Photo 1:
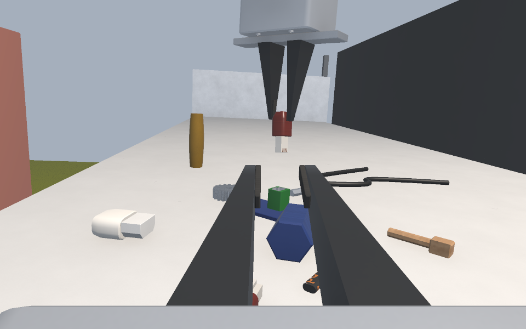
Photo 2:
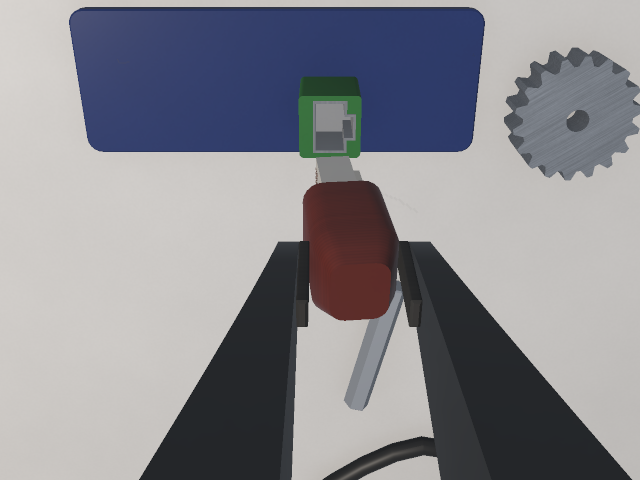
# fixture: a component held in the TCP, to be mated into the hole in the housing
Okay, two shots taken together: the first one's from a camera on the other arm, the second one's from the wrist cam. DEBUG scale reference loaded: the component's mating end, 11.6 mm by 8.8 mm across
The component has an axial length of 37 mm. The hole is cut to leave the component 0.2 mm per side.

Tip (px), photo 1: (281, 152)
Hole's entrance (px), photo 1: (279, 189)
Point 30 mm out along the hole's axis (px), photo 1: (281, 157)
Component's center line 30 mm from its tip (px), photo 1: (282, 120)
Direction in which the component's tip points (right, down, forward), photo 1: [-0.02, 1.00, 0.04]
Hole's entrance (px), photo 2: (329, 127)
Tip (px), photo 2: (331, 181)
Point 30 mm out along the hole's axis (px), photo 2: (331, 172)
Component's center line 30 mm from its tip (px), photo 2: (353, 265)
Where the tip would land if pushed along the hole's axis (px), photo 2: (329, 127)
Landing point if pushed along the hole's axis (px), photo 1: (279, 189)
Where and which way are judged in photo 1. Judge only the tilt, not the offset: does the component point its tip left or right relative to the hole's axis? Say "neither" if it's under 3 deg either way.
neither
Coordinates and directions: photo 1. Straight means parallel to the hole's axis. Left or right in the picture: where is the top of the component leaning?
Left
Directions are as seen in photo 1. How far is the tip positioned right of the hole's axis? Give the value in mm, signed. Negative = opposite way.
0.1
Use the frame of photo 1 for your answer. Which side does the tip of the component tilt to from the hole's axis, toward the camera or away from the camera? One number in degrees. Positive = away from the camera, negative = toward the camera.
-7.9
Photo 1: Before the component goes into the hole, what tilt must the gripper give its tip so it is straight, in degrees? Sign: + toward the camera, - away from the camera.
-7.9°
